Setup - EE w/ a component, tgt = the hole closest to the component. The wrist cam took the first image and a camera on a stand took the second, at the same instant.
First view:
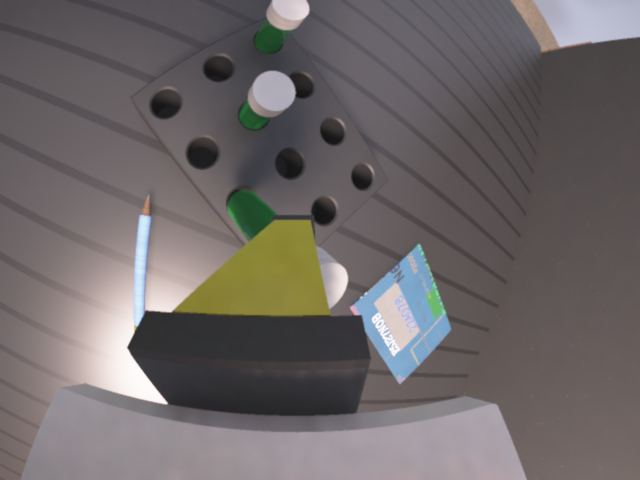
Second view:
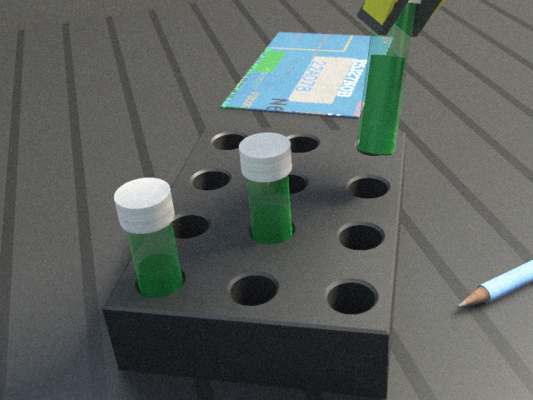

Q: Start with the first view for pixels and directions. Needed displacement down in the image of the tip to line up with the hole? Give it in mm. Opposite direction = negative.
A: -1
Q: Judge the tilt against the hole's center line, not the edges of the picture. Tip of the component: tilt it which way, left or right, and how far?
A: 8° to the right
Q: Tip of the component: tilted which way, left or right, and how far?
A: 8° to the left
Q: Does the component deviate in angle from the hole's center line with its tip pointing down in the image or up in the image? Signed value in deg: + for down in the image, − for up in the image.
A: -19
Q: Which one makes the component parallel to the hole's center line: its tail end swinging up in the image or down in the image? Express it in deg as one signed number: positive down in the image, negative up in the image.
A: -19
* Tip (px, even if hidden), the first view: (243, 204)
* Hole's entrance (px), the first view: (243, 202)
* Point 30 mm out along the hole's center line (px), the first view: (251, 203)
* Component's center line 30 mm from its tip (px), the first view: (260, 225)
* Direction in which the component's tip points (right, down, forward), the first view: [-0.53, -0.44, 0.72]
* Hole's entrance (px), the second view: (368, 186)
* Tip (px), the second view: (374, 151)
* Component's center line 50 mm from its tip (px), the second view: (388, 54)
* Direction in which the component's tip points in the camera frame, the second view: [-0.09, 0.96, 0.27]
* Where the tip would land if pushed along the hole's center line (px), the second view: (374, 188)
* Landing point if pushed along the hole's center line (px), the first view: (237, 204)
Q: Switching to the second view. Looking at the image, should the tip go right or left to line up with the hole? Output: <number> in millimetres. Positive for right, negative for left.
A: -3
